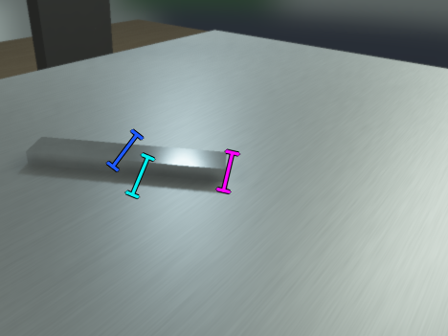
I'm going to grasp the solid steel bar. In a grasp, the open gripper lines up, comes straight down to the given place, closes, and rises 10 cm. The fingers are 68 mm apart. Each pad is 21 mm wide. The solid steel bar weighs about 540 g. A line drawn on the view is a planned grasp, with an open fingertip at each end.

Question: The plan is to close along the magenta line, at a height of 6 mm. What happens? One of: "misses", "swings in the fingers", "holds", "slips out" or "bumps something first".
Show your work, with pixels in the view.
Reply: Open fingertips: (223, 190) and (232, 152)
Way in: clear.
The fingers overlap it by 7 mm from their tips.
Width at the pads: 31 mm
Once gripped, the pads press on it head-on.
Weight: about 540 g
Center of mass: (127, 158), 85 mm horizontally from the middle of where it's gripped
That's more twist than the pads can resist.
Answer: swings in the fingers
